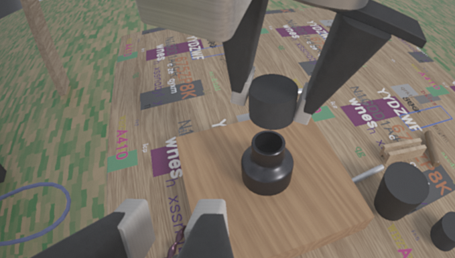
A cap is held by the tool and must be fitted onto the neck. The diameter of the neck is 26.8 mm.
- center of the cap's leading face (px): [271, 113]
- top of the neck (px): [268, 141]
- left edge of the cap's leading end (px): [248, 112]
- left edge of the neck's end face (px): [252, 140]
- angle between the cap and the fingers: 11°
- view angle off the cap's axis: 48°
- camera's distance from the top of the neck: 21.8 cm
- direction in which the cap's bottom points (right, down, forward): [-0.05, 0.64, 0.77]
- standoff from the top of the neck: 24.7 mm
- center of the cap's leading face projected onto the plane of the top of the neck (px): [270, 136]

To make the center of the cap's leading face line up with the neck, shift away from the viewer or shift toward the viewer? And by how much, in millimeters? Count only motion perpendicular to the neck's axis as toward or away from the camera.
5.5 mm toward

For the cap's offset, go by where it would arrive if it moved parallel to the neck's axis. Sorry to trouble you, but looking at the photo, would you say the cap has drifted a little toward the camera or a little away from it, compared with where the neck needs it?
away

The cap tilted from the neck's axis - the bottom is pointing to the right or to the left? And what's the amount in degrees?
0°
